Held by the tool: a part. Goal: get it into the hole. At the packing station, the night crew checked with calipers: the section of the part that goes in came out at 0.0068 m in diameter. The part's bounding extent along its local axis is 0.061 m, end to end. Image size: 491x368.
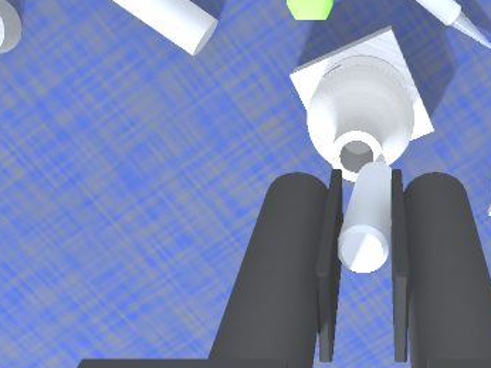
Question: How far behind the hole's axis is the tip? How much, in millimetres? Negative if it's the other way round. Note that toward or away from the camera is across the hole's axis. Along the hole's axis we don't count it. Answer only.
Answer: -3.7

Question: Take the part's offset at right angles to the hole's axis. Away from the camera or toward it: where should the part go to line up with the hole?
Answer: Away from it

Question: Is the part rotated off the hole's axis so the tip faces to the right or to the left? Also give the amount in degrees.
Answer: 3.5 degrees right

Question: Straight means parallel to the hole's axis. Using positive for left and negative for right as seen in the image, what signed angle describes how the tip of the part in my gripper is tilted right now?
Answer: -3.5°
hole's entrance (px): (356, 156)
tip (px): (381, 156)
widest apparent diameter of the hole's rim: 34 px
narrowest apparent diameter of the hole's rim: 33 px
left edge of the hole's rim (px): (339, 155)
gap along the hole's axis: 10.5 mm
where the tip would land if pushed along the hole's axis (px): (381, 145)
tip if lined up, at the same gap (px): (355, 167)
